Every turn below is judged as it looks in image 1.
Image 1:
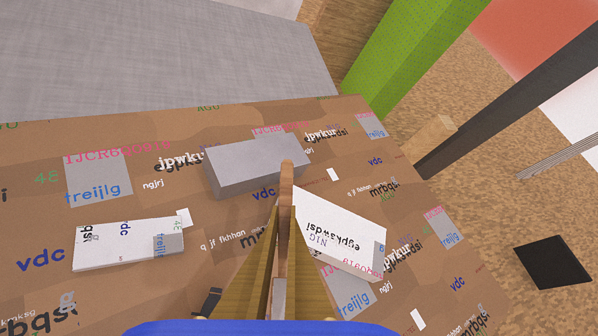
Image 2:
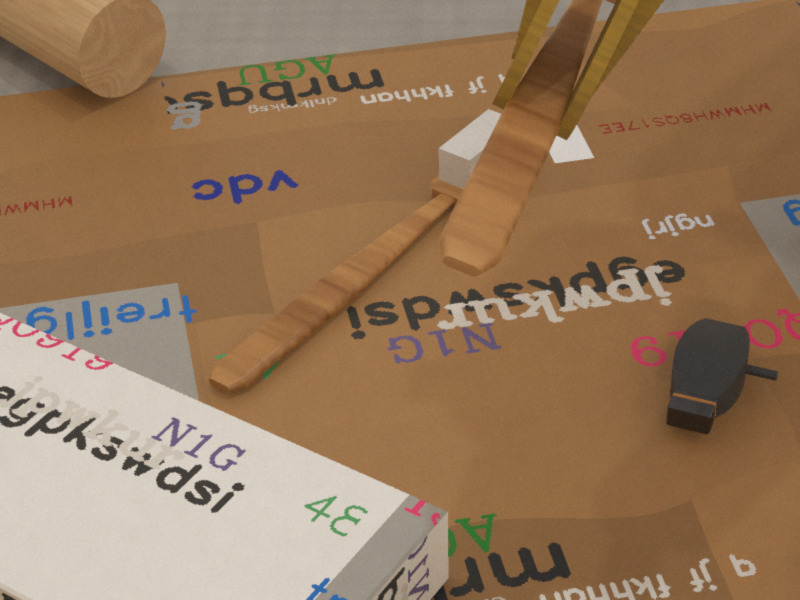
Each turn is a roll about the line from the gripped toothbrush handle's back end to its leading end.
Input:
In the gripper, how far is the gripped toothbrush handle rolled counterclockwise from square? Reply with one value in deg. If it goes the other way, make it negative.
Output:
-6

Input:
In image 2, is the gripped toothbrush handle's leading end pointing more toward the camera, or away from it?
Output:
Toward

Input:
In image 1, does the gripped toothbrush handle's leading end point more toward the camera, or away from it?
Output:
Away

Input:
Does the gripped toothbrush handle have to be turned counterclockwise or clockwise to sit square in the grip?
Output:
Counterclockwise
